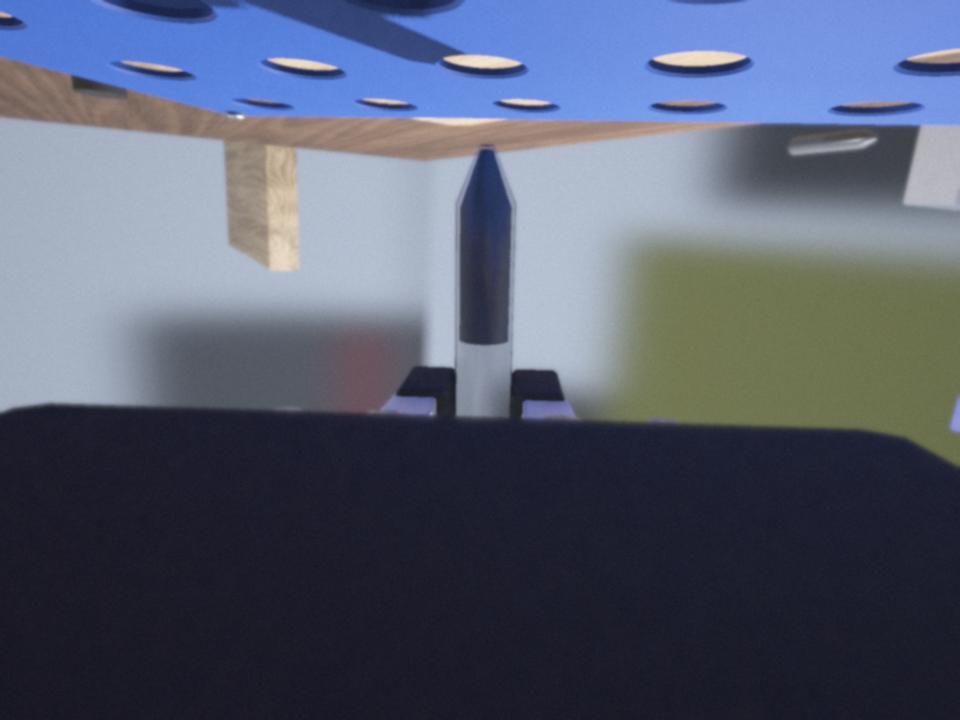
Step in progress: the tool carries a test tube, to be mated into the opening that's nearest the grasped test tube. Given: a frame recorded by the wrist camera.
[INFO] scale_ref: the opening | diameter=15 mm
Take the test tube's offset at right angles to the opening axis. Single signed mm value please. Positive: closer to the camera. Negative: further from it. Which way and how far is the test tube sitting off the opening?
-6
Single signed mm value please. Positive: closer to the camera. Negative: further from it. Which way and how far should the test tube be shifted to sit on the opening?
6
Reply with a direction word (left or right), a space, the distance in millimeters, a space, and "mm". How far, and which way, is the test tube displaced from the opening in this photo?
right 2 mm
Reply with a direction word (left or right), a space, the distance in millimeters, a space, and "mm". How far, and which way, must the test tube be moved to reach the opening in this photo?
left 2 mm
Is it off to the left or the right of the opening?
right
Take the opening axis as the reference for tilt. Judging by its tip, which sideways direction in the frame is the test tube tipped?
Left
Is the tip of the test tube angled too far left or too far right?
Too far left
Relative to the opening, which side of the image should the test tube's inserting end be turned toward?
Right
